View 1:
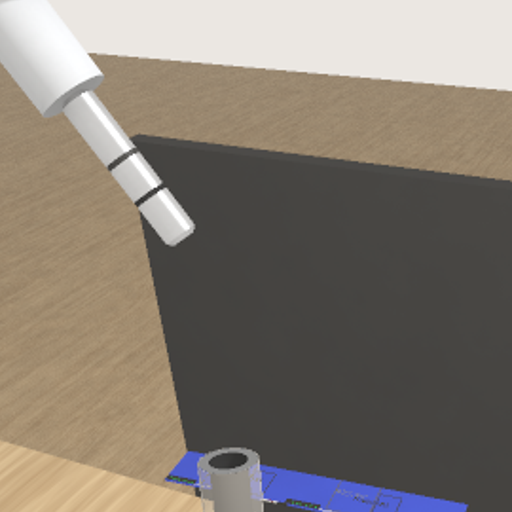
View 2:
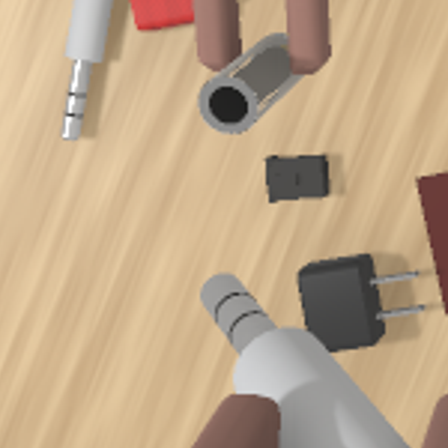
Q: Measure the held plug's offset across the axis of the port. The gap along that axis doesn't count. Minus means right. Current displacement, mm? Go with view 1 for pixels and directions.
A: 3.6 mm

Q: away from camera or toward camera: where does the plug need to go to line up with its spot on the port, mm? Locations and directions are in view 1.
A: toward camera, 20.5 mm

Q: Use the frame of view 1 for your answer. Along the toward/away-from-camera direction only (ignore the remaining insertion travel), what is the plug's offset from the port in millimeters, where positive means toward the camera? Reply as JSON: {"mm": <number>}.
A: {"mm": -20.5}

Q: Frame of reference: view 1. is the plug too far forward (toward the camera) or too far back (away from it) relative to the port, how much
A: too far back, 20.5 mm

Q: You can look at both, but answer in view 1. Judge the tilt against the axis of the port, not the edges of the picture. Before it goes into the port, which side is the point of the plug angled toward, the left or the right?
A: It's angled toward the right.

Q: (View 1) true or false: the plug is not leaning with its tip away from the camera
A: true
